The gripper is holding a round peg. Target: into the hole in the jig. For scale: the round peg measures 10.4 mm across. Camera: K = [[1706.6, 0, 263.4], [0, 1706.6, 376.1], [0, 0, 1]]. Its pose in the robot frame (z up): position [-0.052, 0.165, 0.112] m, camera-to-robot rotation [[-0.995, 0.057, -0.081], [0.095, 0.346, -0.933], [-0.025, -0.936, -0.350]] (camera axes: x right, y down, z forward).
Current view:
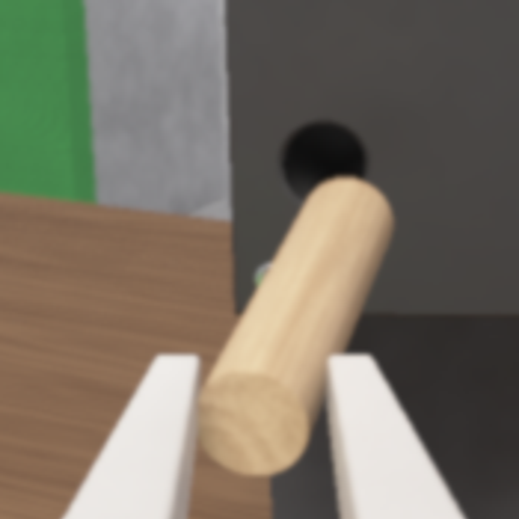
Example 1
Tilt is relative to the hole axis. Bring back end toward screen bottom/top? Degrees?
Toward screen top, 6°
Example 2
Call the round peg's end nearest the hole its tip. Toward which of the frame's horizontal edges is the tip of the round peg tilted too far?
Toward the top edge
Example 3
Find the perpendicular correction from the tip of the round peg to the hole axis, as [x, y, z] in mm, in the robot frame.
[4.8, -1.0, -0.6]
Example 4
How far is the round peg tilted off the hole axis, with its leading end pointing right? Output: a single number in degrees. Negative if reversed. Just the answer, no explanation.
6
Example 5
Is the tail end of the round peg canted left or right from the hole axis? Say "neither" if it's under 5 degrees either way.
Left
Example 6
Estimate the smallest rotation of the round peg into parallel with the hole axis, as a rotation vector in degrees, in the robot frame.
[6, -1, 7]
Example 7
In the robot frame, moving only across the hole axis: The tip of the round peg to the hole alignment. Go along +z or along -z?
-z
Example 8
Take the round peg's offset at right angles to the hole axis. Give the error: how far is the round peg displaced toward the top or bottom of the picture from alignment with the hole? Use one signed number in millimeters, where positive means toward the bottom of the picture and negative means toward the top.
-0.7 mm
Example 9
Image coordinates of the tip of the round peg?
x=347, y=222
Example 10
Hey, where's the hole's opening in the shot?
x=323, y=167
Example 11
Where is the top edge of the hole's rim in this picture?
x=324, y=125
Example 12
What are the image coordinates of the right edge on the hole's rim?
x=366, y=168
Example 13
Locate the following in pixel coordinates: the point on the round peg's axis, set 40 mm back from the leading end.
x=273, y=376
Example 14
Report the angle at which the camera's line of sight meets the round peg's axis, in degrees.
24 degrees
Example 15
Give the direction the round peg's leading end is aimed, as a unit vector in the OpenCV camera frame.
[0.22, -0.44, 0.87]
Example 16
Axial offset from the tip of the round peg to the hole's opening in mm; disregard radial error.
Hard to tell when looking along the axis: roughly 25 to 49 mm. A side view would help.
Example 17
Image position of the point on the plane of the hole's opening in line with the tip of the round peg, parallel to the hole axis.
x=361, y=162
